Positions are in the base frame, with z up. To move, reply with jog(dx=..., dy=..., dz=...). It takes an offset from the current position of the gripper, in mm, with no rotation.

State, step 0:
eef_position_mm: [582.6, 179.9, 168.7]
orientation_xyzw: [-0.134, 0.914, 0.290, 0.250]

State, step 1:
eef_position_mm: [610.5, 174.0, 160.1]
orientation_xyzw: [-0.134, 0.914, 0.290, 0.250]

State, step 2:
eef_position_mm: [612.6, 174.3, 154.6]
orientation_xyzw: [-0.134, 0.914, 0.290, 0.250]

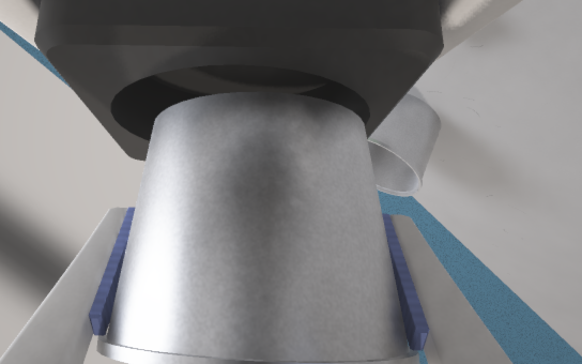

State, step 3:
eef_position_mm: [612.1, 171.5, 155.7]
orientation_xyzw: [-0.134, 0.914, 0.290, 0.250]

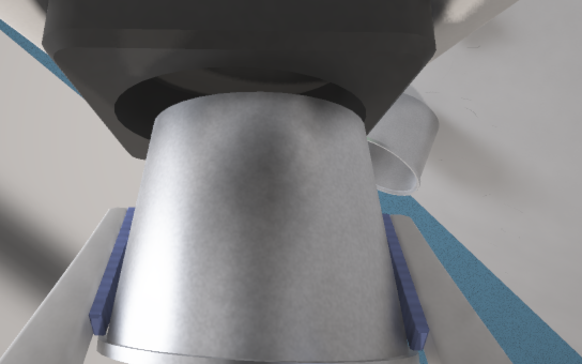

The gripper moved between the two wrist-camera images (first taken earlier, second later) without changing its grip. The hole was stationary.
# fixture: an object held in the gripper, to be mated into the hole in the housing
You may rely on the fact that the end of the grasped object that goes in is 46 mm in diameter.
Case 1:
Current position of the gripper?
[612.1, 171.5, 155.7]
